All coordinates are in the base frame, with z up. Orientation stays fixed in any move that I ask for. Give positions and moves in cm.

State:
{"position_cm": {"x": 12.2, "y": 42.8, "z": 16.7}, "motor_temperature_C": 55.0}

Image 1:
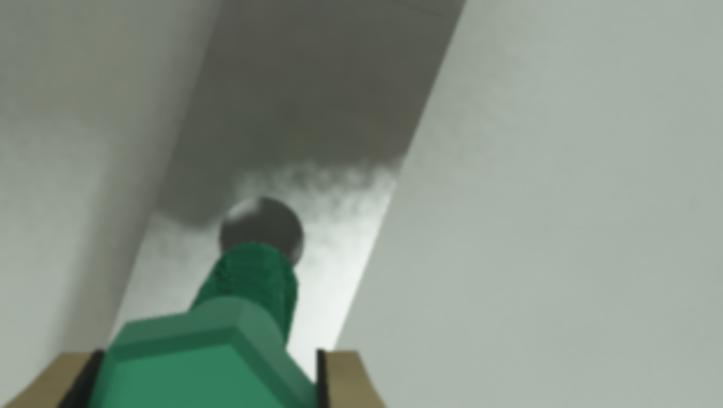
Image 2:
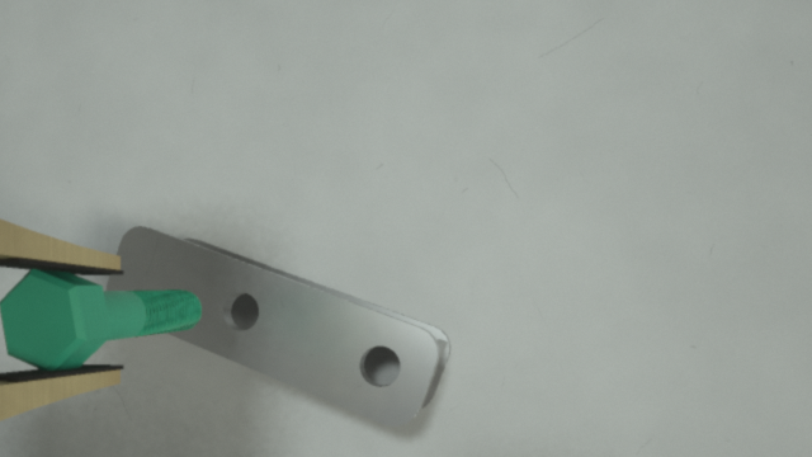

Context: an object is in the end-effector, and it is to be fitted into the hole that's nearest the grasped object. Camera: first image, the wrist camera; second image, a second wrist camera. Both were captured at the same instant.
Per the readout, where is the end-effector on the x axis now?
12.2 cm
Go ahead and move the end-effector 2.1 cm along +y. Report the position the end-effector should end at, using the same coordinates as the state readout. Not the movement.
{"x": 12.2, "y": 44.9, "z": 16.7}
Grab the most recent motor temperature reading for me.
55.0 C
